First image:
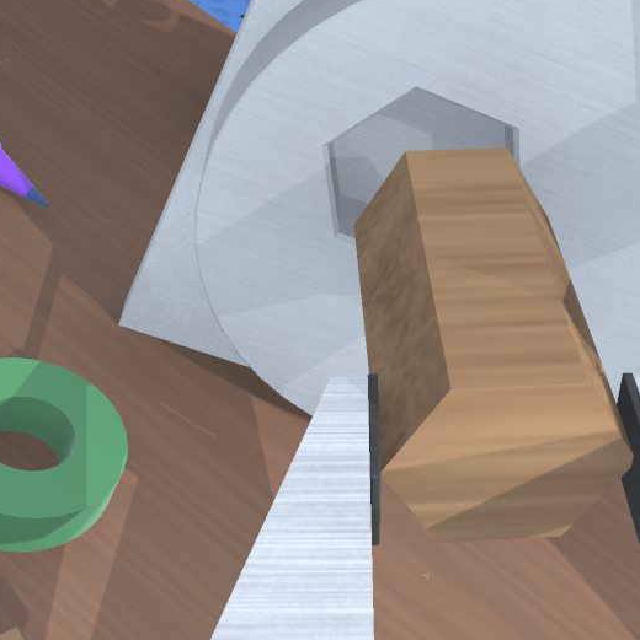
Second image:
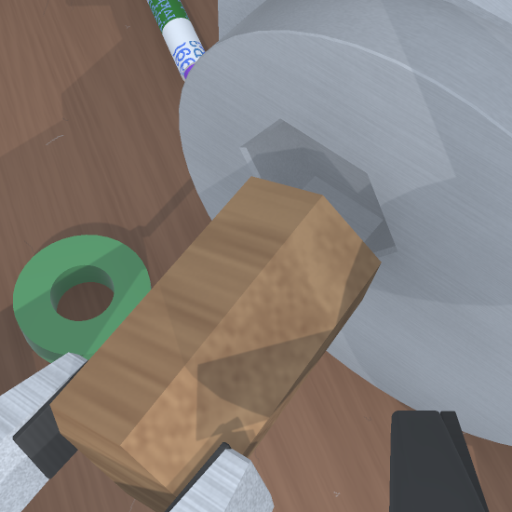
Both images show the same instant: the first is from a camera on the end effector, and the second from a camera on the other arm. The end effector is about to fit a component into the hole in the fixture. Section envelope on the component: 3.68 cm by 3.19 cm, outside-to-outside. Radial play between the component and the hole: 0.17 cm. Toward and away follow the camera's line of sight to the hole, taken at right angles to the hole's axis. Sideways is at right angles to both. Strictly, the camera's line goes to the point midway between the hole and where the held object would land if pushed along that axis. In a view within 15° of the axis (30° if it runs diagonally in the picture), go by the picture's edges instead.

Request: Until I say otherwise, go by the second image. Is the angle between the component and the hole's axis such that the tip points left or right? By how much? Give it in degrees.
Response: left, 3 deg
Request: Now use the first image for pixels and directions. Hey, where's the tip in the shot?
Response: [451, 221]
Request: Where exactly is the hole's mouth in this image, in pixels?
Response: [423, 185]
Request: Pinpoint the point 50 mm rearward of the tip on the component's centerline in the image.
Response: [497, 416]
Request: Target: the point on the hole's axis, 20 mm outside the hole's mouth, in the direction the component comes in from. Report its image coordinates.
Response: [430, 244]
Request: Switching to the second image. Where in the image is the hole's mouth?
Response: [315, 197]
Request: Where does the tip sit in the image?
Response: [308, 239]
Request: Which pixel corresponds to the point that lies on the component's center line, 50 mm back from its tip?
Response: [158, 428]
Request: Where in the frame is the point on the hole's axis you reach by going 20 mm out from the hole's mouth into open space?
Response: [258, 259]
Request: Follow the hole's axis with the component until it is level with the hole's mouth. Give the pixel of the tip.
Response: [335, 210]
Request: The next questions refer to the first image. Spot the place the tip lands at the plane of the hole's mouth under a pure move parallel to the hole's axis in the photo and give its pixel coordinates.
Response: [447, 193]
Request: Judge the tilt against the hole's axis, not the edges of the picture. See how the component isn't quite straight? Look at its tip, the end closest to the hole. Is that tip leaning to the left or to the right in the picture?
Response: Left
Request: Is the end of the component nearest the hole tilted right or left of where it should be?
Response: left
